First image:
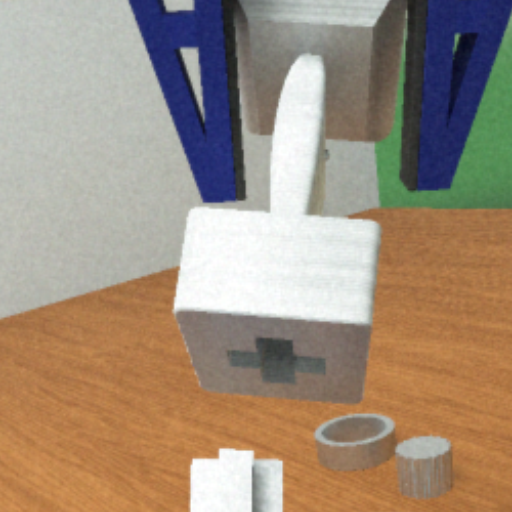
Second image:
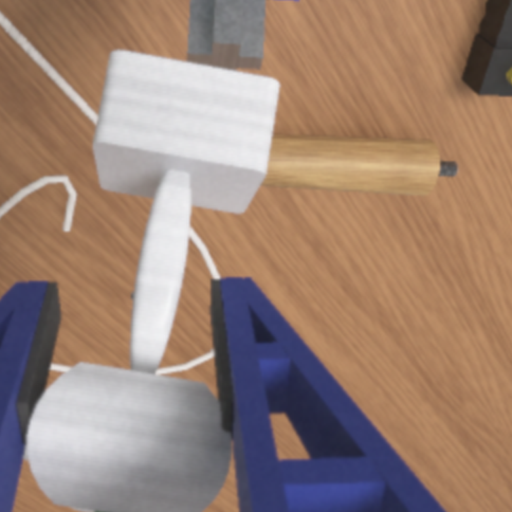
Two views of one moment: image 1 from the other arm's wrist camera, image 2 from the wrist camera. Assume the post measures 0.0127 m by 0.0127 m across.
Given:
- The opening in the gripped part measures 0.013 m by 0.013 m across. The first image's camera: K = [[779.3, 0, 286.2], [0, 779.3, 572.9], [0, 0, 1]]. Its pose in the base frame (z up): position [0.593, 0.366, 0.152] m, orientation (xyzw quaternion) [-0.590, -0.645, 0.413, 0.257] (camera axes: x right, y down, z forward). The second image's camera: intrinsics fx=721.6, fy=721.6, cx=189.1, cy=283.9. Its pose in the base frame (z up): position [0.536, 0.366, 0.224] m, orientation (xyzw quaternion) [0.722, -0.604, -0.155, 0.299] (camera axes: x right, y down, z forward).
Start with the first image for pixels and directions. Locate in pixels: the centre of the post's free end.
[238, 465]

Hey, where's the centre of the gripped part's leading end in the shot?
[276, 362]

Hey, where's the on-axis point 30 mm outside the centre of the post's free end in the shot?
[241, 272]

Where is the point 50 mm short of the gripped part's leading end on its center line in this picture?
[317, 41]

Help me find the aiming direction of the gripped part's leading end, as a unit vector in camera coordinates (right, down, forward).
[-0.11, 0.98, -0.18]

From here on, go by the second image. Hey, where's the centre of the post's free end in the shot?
[224, 61]

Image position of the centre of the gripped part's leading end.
[190, 97]

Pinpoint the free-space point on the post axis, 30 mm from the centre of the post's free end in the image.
[216, 234]

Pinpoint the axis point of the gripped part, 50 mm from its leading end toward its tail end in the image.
[133, 425]

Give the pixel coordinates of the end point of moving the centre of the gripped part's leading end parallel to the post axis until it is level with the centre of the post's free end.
[193, 30]

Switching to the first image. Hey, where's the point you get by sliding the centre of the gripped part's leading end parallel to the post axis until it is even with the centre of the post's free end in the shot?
[275, 441]

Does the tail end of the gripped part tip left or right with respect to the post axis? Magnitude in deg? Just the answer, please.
Right, 6°

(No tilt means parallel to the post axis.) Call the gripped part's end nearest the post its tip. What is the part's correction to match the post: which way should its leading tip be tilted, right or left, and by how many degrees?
Right, 6 degrees

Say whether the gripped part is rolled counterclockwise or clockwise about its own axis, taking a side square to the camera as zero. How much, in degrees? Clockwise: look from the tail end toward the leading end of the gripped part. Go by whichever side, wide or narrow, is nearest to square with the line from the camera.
Clockwise, 7°

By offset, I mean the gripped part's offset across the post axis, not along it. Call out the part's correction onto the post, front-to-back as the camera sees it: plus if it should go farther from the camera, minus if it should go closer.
+10.0 mm

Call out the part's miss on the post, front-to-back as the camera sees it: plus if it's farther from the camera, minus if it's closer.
-10.0 mm

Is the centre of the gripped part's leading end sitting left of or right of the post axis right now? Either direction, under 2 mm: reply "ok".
Right

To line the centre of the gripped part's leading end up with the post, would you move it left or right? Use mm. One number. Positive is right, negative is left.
-5.0

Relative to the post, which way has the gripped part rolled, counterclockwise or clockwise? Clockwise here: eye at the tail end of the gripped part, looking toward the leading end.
Clockwise

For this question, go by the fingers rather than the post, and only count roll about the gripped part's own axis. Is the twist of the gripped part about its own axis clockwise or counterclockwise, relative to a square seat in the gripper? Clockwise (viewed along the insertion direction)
Clockwise

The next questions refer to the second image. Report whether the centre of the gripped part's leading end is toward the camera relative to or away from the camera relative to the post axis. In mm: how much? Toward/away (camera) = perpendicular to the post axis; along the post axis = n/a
Toward, 9.9 mm

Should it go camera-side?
No.

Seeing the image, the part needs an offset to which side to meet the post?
The right
